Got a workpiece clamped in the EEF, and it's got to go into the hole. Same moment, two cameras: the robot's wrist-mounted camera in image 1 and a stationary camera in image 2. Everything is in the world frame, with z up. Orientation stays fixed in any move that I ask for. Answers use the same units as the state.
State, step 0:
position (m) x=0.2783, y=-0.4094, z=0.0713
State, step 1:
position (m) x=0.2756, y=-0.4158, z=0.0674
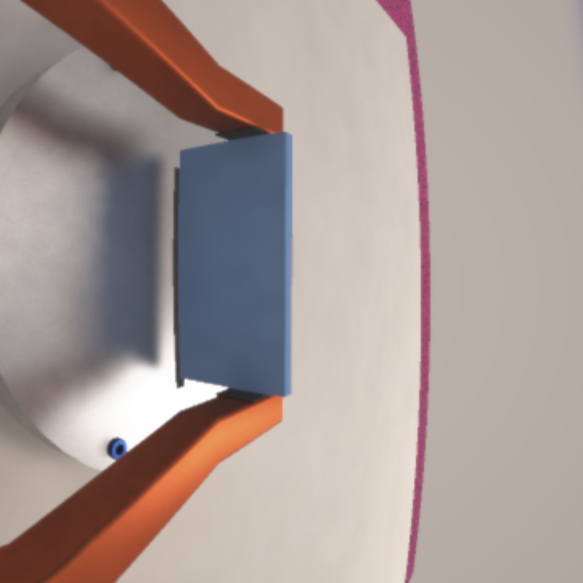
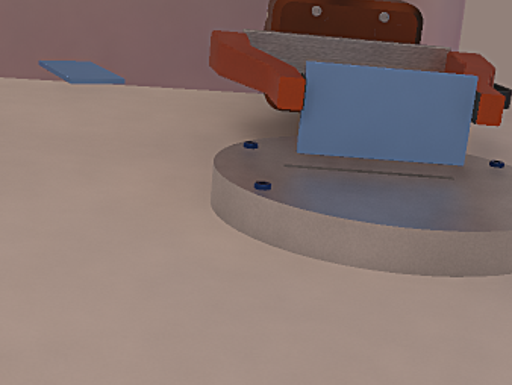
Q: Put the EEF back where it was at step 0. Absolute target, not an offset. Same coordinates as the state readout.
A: x=0.2783, y=-0.4094, z=0.0713
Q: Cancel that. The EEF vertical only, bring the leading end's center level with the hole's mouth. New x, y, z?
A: x=0.2756, y=-0.4158, z=0.0625
